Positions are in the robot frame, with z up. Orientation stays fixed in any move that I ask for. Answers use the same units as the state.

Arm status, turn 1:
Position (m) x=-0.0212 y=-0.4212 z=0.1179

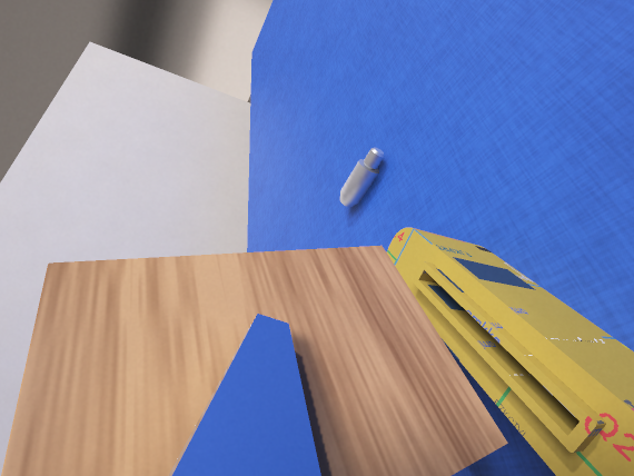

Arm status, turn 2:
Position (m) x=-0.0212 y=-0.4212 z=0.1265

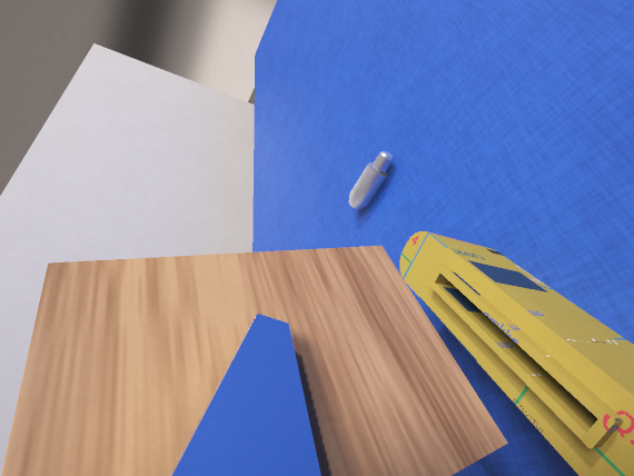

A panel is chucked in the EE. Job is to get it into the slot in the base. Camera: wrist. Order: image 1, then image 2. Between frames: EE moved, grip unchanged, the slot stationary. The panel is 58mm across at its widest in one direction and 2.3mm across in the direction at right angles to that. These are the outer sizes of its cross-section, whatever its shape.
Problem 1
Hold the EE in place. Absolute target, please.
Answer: x=-0.0212 y=-0.4212 z=0.1265
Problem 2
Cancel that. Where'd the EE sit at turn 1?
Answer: x=-0.0212 y=-0.4212 z=0.1179
